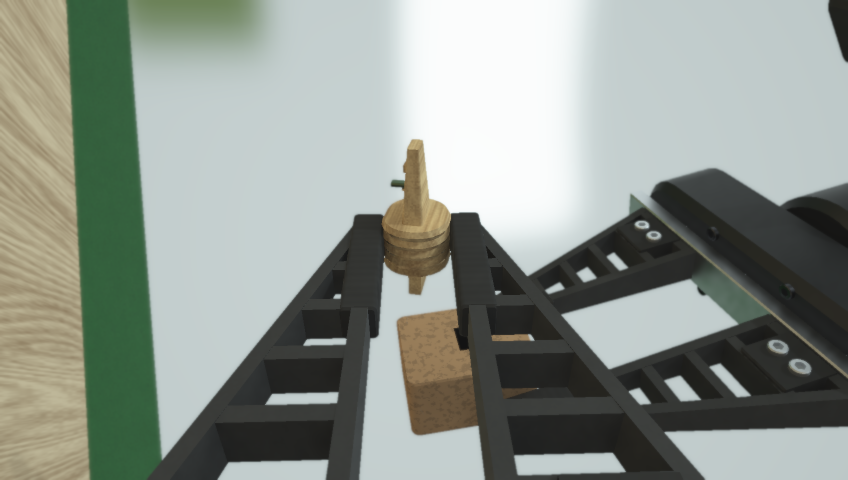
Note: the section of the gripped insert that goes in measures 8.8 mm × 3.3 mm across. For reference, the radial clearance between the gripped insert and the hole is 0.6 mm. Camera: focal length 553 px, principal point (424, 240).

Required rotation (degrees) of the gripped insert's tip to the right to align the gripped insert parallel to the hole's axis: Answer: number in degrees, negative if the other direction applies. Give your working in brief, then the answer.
Tip at (418, 285)
30 mm back along its center line: (416, 187)
If it were straight, that would be at (409, 189)
The difference has a component of 6.3 px to the right
At about 4.13 px/mm, that's 6.3 / 4.13 = 1.5 mm
Its rear end leans asin(1.5 / 30) = 3° that way, so its tip points to the left
So: 3

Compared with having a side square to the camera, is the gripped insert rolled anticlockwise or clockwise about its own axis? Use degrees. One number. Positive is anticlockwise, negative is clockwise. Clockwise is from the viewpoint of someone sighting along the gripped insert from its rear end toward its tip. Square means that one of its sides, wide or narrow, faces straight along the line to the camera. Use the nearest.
-12

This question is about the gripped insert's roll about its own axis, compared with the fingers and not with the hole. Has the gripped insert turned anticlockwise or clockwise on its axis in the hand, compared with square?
Clockwise

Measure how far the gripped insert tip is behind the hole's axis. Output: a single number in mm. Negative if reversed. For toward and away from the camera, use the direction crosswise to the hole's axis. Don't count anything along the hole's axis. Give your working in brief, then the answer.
Tip at (418, 285), hole at (463, 338)
Gap along the axis ≈ 27.7 mm
Pushed straight in, it lands at (424, 356)
Its miss has a component of 16.6 px toward the viewer
Scale that way ≈ 2.38 px/mm
Offset = 16.6 / 2.38 = 7.0 mm
So: -7.0

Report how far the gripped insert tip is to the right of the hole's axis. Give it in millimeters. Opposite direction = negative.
-12.4

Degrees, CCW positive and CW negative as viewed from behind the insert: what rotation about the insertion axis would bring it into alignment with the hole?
19°

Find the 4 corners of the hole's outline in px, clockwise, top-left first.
(453, 328), (467, 326), (474, 348), (459, 350)

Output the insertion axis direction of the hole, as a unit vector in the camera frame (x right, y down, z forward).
[0.06, 0.82, 0.57]

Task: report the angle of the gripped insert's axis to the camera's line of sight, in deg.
52°

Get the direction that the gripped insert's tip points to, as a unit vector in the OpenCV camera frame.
[0.01, 0.84, 0.55]

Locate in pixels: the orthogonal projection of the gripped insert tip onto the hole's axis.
(461, 267)

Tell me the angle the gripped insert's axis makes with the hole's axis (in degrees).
3°
